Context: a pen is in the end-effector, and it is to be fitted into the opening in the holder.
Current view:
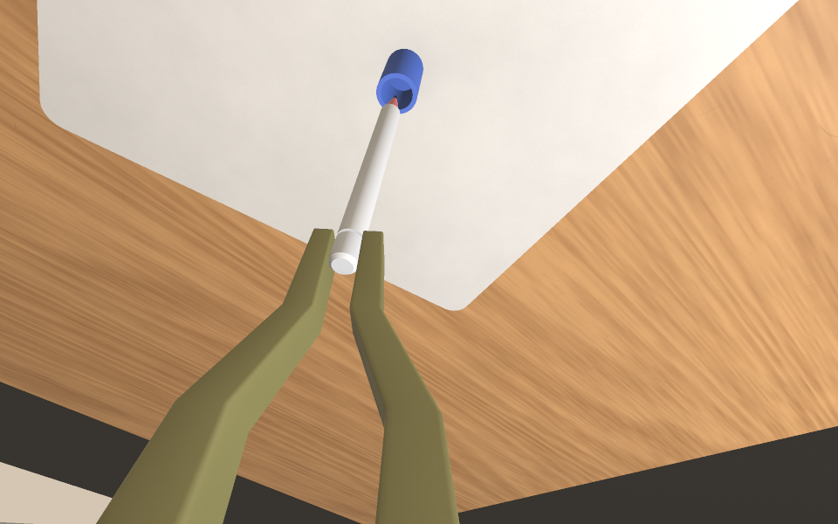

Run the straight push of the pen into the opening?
Yes. It's lined up and straight, so guide it straight in.

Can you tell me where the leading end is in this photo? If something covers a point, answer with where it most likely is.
(395, 96)

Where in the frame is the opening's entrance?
(396, 94)

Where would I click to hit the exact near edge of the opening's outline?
(401, 79)

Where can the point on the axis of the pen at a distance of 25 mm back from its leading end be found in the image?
(386, 123)

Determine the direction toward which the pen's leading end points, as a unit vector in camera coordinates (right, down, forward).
[0.09, -0.68, 0.72]

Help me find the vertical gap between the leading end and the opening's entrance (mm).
3.7

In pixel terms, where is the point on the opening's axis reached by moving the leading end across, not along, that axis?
(395, 97)

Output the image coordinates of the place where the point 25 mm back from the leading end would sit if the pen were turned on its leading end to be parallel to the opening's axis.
(386, 123)

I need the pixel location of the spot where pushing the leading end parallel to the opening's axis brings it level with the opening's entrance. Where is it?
(396, 92)

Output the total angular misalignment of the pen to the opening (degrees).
0.1
